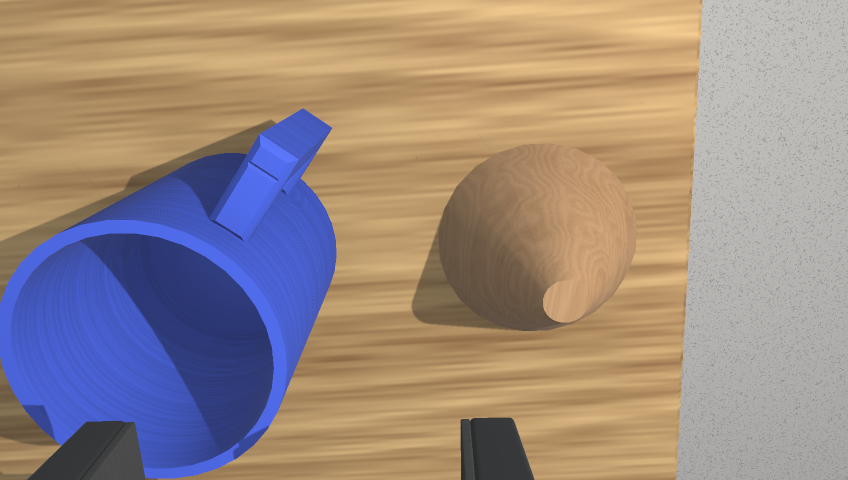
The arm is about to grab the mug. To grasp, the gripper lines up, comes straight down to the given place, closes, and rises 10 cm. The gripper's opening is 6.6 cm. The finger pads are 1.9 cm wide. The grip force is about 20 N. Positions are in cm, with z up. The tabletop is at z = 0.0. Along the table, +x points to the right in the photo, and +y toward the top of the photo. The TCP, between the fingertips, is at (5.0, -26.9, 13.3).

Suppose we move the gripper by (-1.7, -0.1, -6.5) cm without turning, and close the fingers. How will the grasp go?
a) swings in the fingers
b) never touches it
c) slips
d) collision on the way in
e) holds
e
